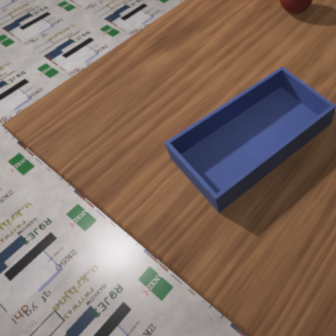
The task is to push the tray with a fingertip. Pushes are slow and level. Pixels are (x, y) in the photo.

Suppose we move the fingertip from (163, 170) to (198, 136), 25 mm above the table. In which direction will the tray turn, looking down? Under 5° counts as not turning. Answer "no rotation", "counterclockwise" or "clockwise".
clockwise
